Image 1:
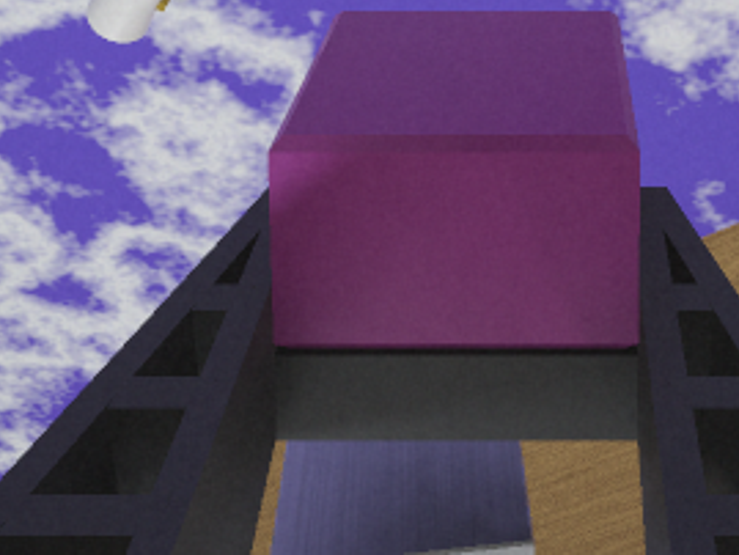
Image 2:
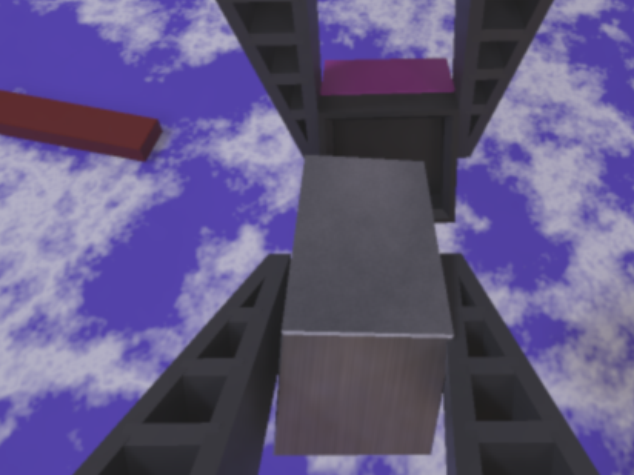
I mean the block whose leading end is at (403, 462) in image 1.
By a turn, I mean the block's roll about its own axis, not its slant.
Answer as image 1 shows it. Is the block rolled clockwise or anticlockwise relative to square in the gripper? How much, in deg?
7° anticlockwise
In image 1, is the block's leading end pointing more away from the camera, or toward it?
Toward
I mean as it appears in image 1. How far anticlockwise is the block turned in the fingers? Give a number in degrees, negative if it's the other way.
7
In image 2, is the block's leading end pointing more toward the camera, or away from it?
Away
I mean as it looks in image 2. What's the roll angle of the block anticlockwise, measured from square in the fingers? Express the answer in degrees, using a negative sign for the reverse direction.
-7
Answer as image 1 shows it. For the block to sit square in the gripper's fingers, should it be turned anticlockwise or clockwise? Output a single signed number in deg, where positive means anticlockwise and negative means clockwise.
-7
